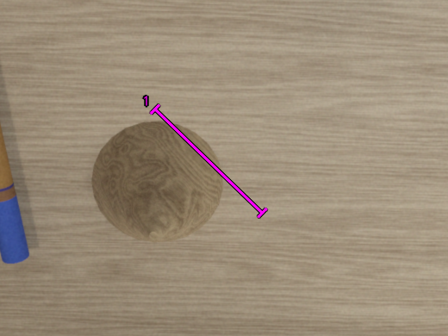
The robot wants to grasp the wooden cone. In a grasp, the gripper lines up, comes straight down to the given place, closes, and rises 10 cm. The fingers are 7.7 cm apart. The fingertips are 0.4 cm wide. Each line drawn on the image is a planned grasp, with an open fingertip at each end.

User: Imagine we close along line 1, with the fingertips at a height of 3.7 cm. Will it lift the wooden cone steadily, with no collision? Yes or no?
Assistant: No
